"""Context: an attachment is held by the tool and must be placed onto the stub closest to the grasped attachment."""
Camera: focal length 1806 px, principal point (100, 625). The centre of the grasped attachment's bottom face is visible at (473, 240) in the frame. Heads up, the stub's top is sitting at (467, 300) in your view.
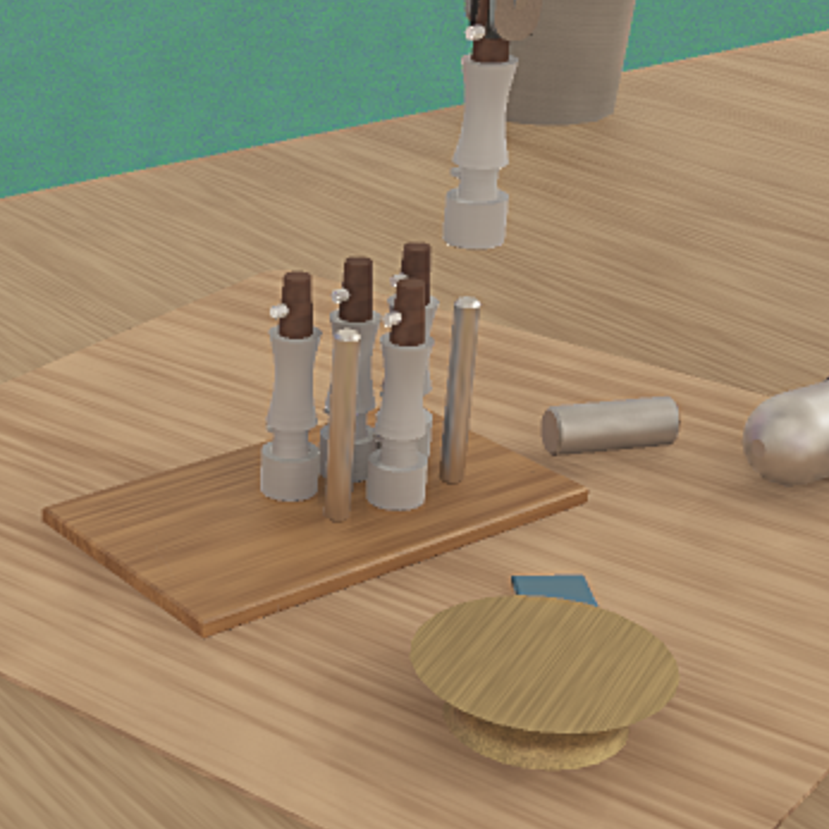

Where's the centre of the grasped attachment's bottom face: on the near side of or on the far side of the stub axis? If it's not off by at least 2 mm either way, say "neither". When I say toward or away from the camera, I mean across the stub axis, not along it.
neither

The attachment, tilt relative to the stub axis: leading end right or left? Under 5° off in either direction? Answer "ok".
ok

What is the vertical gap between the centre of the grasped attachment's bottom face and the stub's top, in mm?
17

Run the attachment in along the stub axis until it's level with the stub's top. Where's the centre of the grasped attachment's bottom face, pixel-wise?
(467, 300)

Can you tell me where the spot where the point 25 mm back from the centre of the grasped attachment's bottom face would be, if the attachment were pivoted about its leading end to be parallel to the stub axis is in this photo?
(481, 150)
